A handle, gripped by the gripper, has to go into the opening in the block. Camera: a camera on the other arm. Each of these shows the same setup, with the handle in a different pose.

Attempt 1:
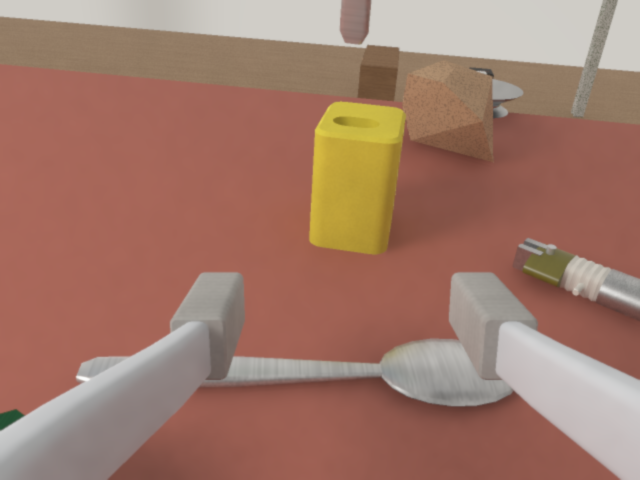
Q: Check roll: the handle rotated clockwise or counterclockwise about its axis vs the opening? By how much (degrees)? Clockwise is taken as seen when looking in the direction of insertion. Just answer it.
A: 5° clockwise
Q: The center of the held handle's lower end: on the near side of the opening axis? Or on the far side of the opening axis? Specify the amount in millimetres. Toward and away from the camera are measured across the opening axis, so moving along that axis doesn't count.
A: 1 mm to the far side
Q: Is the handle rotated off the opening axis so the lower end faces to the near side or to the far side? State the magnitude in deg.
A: 6° to the far side
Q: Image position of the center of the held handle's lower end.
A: (353, 43)

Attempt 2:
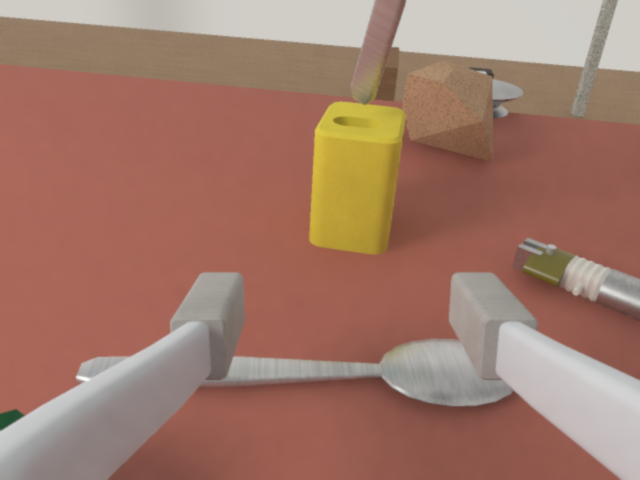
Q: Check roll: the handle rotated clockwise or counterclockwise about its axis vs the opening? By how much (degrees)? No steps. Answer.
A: 22° clockwise
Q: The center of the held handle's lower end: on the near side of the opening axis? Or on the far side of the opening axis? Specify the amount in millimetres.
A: 5 mm to the far side
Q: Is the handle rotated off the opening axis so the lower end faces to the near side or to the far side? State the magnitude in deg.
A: 22° to the far side
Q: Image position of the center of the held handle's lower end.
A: (360, 100)
